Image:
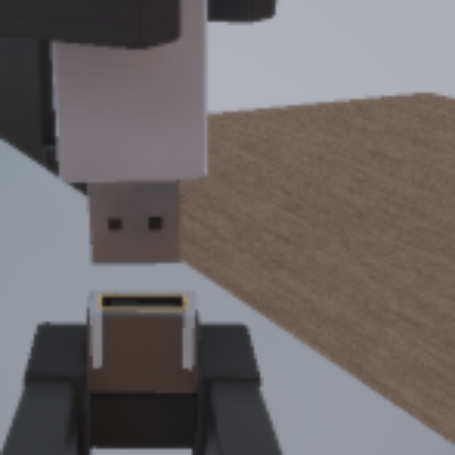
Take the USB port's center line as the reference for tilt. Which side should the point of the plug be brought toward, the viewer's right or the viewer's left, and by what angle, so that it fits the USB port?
The viewer's left, 2°
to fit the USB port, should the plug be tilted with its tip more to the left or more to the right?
left
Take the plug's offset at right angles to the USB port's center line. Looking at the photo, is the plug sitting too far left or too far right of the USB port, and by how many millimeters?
Too far left, 0.9 mm
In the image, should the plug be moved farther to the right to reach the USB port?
Yes
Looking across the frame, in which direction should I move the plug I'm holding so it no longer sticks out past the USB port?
To the right.
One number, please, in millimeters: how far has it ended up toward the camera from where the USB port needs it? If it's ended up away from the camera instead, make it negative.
+11.3 mm
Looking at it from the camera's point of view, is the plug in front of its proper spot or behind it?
front
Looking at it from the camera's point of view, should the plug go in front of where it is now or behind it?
behind
